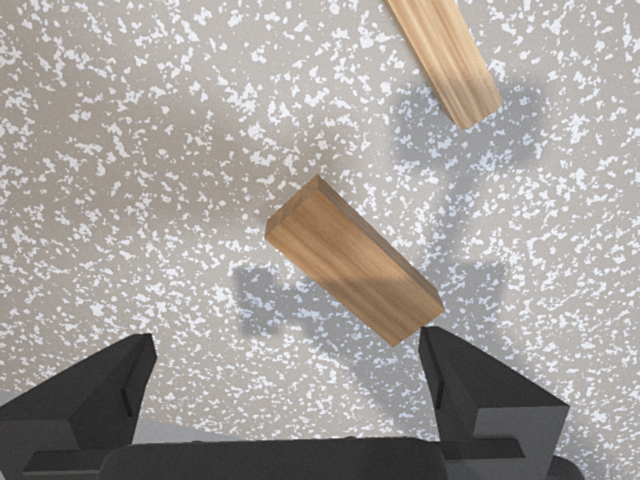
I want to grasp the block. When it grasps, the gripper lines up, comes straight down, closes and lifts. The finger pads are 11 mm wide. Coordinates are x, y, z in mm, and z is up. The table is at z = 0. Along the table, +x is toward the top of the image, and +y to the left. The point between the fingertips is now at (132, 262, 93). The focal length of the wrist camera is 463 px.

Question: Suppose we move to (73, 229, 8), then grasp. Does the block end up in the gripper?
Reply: No.
